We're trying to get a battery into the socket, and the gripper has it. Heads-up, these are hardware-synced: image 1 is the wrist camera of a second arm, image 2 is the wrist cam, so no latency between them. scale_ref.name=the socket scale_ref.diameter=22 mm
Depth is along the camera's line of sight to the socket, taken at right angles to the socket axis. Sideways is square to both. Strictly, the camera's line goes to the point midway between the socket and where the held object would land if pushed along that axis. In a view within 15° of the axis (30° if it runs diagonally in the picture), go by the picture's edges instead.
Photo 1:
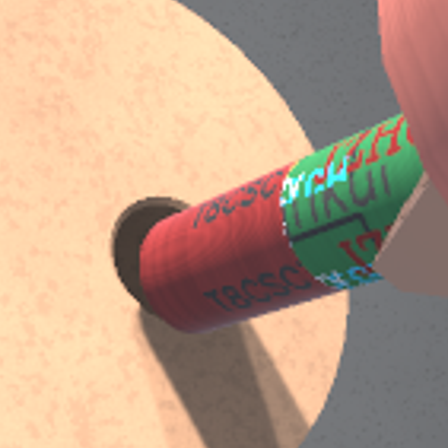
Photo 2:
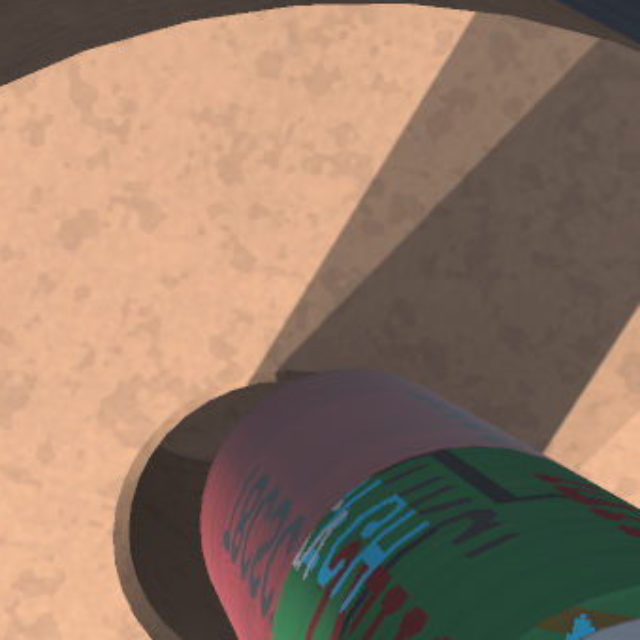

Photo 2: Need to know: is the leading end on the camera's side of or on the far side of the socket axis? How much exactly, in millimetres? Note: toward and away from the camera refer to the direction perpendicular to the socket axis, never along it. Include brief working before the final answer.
Photo 2: leading end at [351, 520], socket at [283, 533]
Photo 1: leading end at [187, 275], socket at [171, 258]
Let g be the gap along the axis, d the offset away from photo 2's camera, and s the offset to the right in photo 2
s ≈ 4.8 mm
In photo 2 it looks 0.6 mm out along the axis: 0.4 g + 0.91 d - 0.04 s = 0.6
In photo 1 it looks 0.2 mm out along the axis: 0.57 g - 0.52 d - 0.64 s = 0.2
Solving: g = 4.7 mm, d = -1.2 mm
Answer: camera's side, 1.2 mm
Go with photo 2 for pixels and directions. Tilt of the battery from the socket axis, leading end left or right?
left
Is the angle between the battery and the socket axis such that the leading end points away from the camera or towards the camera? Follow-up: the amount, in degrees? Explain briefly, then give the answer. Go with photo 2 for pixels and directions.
If it were straight, the battery would be seen about 24° from end-on
It's seen about 14° from end-on
Its back end leans 24 - 14 = 10° towards the camera, so its leading end points away from the camera
Answer: away, 10°
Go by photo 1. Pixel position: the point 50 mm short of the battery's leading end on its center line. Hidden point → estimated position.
[393, 198]
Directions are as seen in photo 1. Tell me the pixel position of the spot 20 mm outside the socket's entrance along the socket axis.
[224, 214]
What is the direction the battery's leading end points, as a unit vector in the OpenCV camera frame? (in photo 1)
[-0.44, 0.18, 0.88]
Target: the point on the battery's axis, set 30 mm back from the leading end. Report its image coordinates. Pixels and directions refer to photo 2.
[444, 620]
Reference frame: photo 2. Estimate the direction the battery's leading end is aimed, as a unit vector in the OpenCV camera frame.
[-0.09, 0.04, 1.00]
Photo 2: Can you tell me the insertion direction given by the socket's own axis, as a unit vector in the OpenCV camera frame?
[-0.08, -0.17, 0.98]
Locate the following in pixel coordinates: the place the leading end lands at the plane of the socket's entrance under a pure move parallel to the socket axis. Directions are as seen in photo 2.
[340, 495]
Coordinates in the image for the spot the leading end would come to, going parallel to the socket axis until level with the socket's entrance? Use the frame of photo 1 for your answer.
[175, 284]
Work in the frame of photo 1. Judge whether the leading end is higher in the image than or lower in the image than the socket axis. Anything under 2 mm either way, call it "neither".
lower
